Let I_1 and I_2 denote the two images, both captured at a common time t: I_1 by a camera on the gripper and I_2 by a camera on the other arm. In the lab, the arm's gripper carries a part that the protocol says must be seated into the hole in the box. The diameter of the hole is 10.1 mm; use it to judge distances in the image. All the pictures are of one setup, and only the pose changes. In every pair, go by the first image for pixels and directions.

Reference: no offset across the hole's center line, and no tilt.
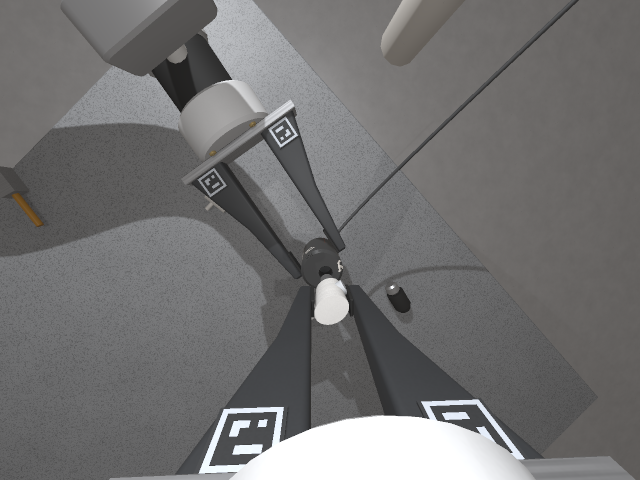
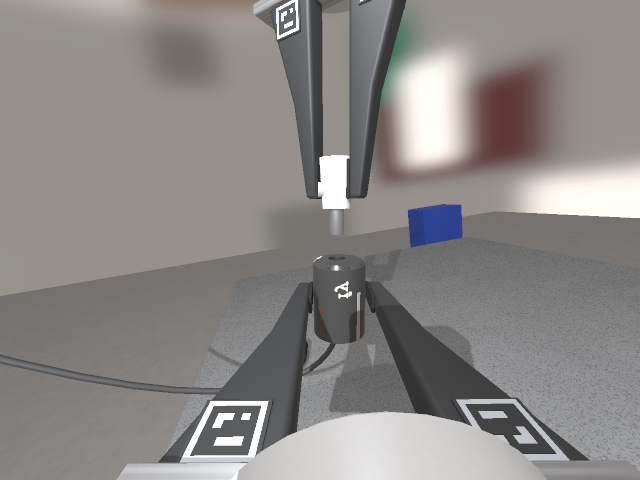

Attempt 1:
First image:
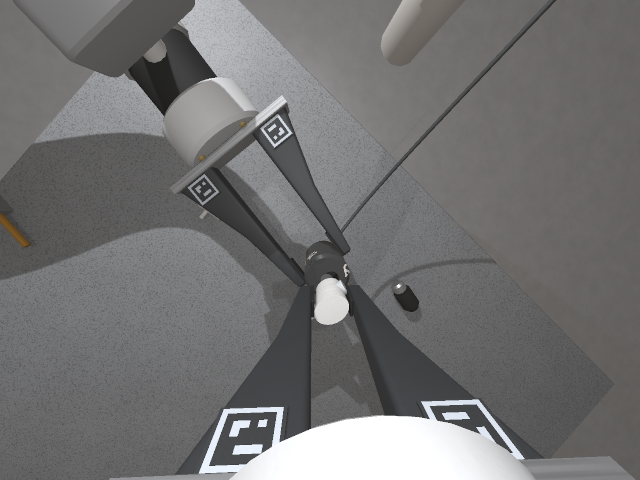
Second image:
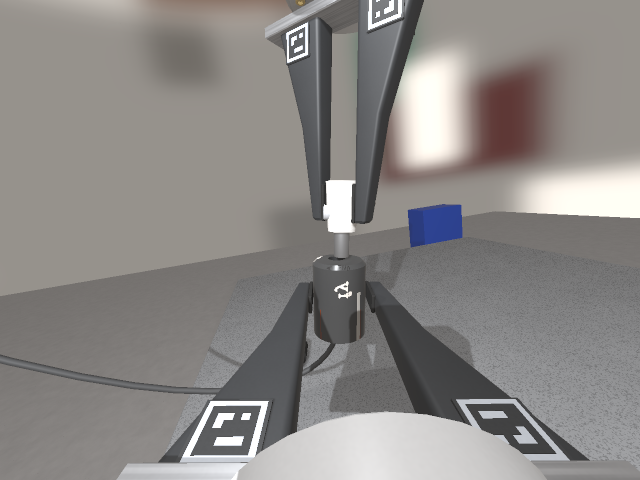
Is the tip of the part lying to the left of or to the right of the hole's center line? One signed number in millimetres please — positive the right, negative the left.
-3.2
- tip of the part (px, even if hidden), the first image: [326, 279]
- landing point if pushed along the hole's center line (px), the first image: [326, 279]
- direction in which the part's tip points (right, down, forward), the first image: [-0.03, -0.21, 0.98]
